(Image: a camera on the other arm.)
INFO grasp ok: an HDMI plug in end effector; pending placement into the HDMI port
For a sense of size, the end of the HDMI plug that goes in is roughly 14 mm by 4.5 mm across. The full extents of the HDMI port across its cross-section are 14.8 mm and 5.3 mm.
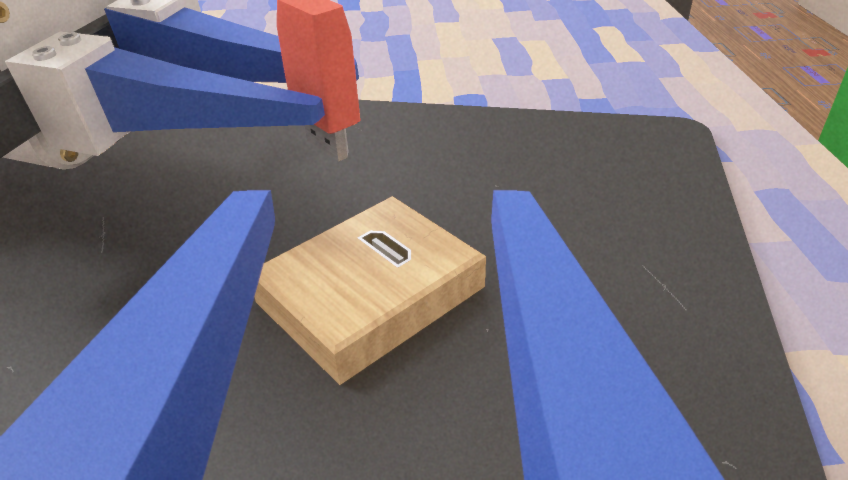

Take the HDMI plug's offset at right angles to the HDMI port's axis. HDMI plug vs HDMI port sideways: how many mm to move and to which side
12 mm, right
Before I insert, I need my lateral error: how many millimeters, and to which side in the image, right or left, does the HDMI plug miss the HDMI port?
12 mm, left
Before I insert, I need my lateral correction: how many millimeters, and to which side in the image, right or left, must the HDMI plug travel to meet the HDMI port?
12 mm, right
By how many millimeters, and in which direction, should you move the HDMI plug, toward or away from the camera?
16 mm toward the camera
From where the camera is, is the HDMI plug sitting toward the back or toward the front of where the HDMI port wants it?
back
